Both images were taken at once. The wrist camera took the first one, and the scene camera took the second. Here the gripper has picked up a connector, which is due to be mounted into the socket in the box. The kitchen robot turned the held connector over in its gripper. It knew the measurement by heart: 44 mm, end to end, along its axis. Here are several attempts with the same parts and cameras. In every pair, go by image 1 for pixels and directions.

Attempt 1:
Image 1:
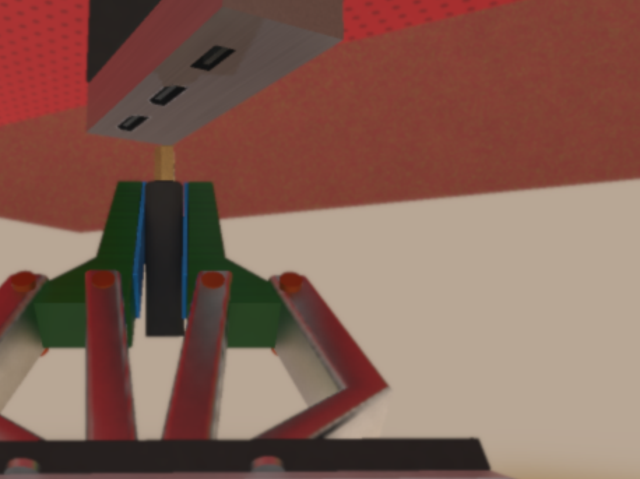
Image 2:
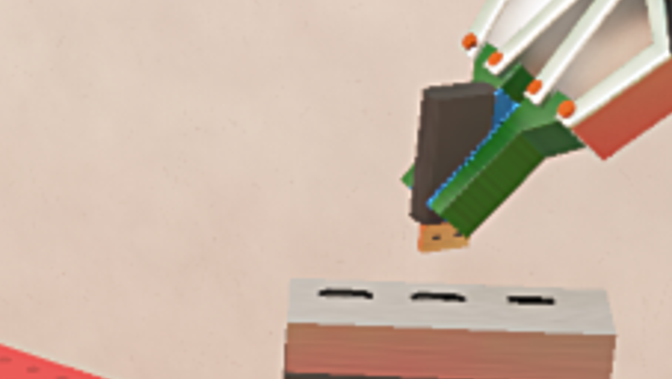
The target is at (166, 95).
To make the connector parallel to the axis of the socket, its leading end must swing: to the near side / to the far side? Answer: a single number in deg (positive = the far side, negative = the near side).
-1.2
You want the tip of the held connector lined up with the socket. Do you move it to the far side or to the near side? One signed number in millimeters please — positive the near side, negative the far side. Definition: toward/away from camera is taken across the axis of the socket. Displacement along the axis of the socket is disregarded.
0.2
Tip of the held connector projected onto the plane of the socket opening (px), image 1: (165, 95)

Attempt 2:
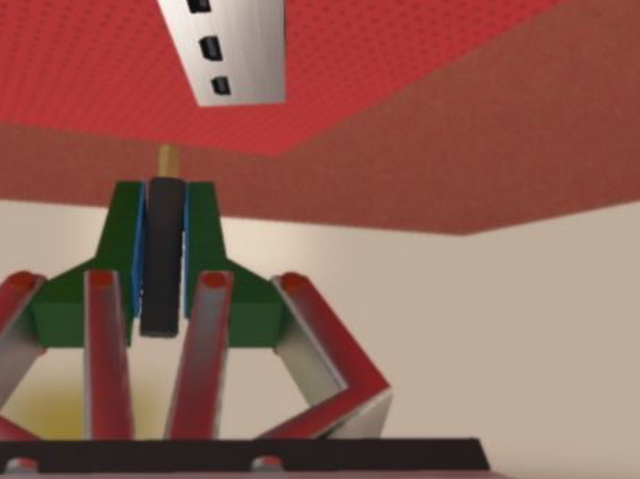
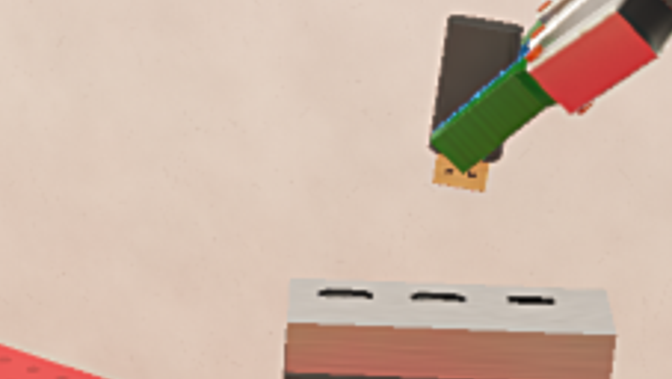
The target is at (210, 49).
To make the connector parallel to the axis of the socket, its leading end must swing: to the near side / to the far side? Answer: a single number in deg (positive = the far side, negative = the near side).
-3.8
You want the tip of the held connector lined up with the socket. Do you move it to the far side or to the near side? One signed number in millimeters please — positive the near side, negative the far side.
-2.5
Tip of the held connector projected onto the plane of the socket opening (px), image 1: (169, 44)

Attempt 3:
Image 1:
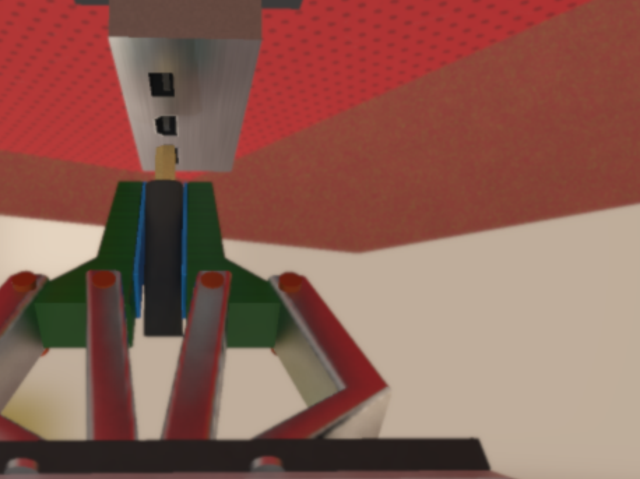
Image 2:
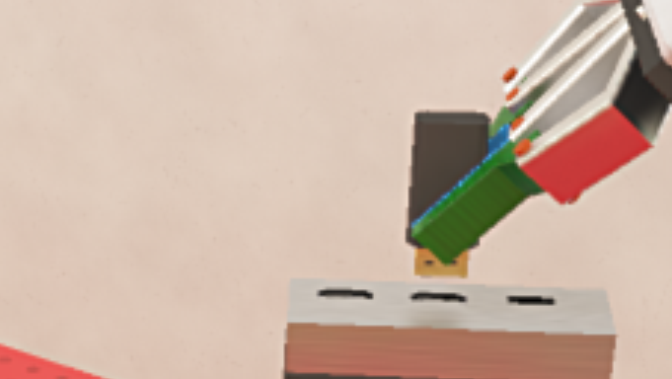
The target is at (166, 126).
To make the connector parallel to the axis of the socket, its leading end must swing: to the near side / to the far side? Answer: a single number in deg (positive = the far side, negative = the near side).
0.0
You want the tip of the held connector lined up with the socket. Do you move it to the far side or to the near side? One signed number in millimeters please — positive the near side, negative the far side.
0.0
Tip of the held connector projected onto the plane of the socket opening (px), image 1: (166, 126)

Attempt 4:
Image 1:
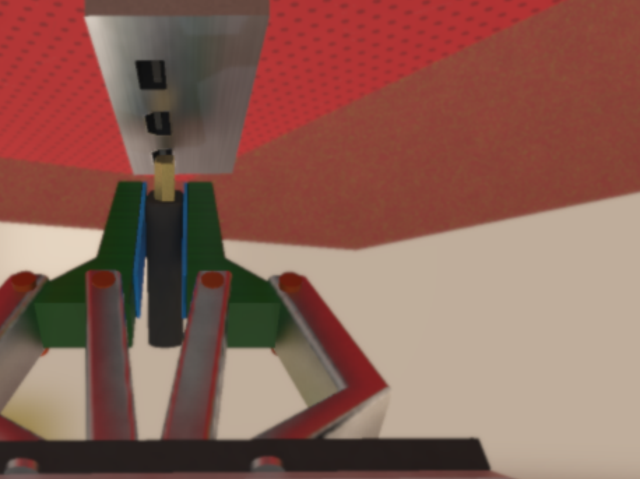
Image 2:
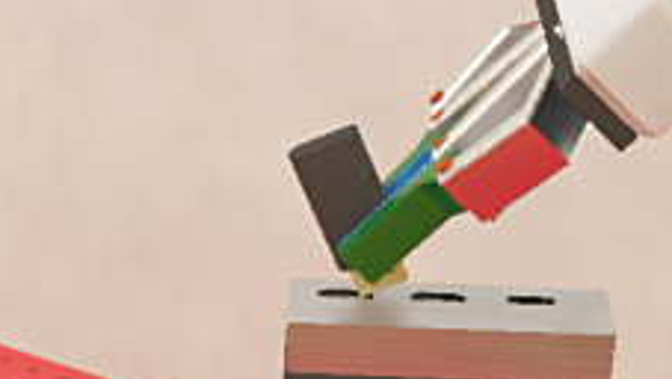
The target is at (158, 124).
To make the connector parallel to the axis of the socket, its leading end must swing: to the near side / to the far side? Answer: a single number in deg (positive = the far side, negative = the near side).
24.8
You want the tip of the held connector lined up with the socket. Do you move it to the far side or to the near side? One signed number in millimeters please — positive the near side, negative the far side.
14.3
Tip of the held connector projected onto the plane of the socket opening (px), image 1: (164, 145)

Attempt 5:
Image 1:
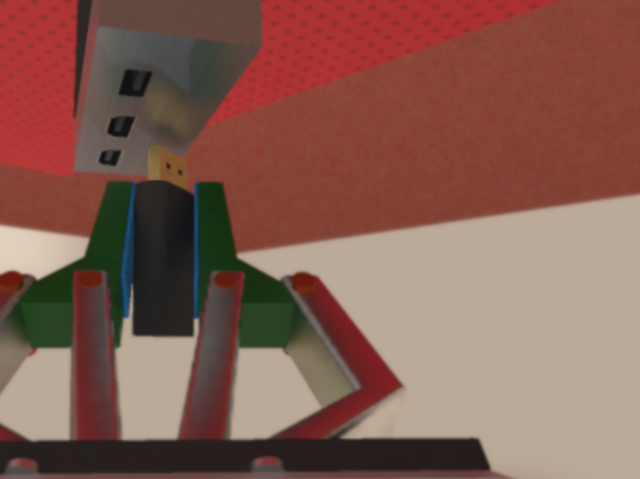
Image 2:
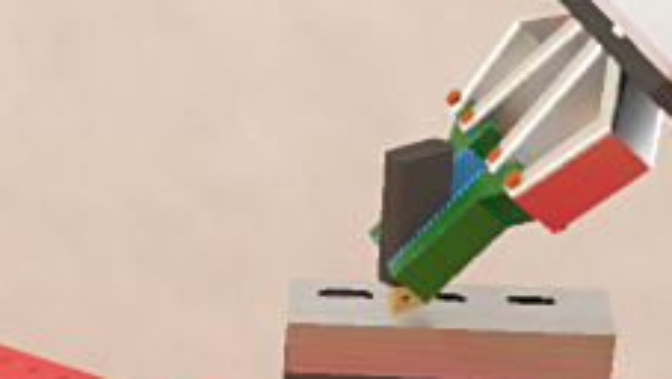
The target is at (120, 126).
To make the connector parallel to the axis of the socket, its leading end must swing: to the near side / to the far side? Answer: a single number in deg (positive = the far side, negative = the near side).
0.0
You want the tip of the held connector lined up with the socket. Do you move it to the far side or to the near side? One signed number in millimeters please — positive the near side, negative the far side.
10.0
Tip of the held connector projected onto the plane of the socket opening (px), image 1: (166, 142)

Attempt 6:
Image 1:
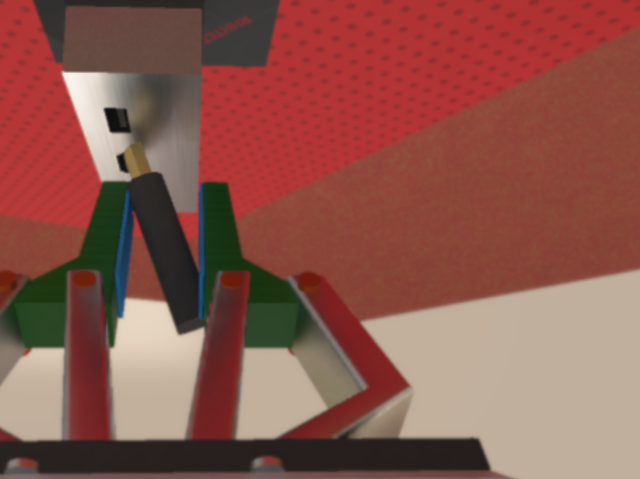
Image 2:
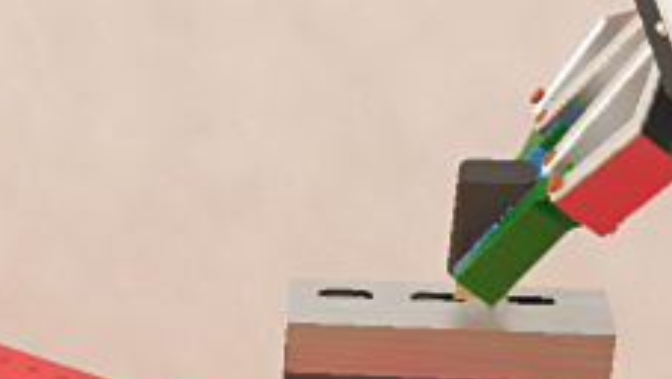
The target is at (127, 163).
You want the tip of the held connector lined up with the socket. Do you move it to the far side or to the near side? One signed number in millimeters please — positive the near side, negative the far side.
-11.2
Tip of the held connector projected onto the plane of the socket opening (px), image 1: (134, 146)
